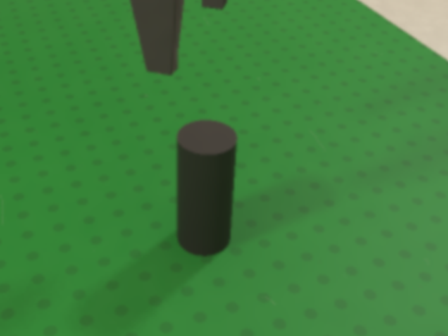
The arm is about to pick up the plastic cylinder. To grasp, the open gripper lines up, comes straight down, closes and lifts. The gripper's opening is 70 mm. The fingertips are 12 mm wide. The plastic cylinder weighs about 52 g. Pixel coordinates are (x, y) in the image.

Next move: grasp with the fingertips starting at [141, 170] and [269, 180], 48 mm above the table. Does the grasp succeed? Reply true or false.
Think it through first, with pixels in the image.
Way in: clear.
The fingers overlap it by 25 mm from their tips.
Width at the pads: 31 mm
Once gripped, the pads press on it head-on.
Weight: about 52 g
Center of mass: [205, 189], 2 mm horizontally from the middle of where it's gripped
The pads can hold that.
Answer: true
